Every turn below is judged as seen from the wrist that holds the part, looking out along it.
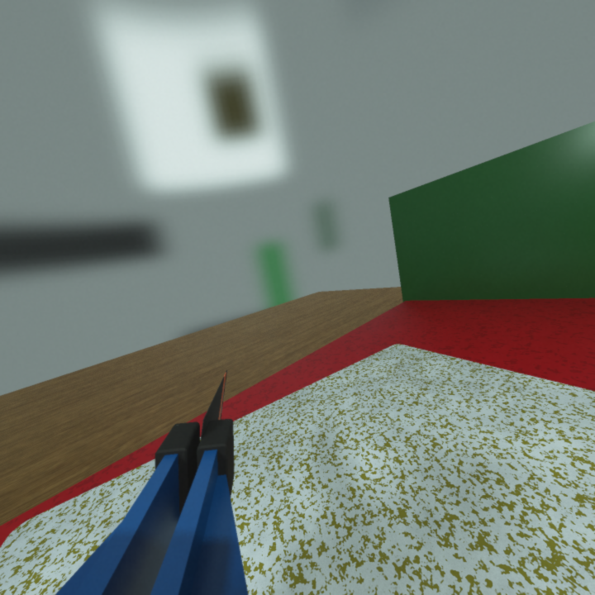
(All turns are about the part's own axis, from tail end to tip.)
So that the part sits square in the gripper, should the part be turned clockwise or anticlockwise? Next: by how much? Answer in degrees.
anticlockwise, 8.6°
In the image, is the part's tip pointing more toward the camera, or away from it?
away
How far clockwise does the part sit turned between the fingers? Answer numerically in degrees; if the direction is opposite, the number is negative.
8.6
